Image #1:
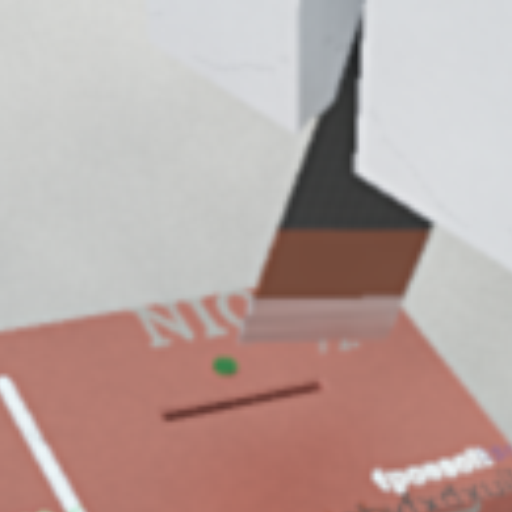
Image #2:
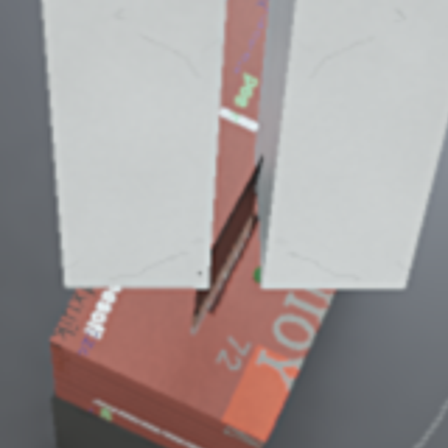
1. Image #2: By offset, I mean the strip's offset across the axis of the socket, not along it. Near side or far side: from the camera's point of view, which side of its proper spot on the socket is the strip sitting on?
Near side

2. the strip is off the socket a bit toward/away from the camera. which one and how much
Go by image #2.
toward, 5 mm

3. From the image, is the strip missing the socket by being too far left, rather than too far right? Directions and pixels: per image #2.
Yes

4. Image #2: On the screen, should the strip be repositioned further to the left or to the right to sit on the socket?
It should be repositioned further to the right.

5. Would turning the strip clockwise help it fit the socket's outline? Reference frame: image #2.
No.

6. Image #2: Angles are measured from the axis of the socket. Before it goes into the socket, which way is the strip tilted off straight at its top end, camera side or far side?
Camera side

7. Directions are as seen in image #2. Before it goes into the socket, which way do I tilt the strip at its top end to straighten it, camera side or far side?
Far side

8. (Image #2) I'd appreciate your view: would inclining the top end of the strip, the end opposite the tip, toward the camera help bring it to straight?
No

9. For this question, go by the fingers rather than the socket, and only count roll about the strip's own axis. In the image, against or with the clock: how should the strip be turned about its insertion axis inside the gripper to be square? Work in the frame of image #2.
against the clock

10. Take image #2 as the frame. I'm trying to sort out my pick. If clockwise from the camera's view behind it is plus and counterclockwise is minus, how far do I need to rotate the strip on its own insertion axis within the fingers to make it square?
-28°

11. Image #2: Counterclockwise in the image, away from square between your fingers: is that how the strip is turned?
No
